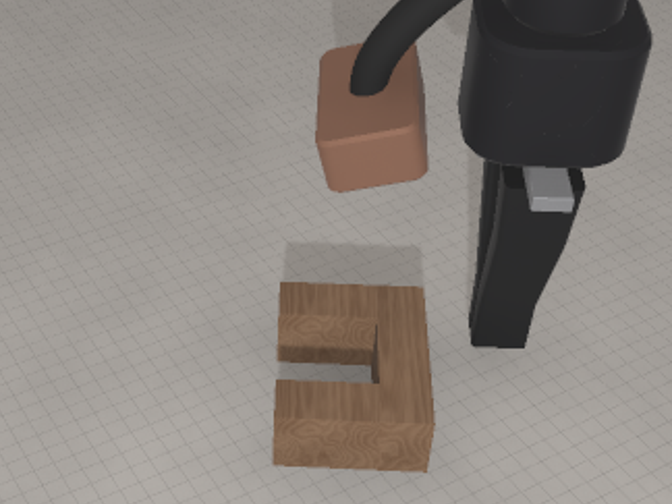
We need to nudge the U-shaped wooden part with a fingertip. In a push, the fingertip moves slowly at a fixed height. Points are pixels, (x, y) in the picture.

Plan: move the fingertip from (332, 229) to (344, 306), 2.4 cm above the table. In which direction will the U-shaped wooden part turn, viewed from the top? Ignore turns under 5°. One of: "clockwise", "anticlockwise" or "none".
none
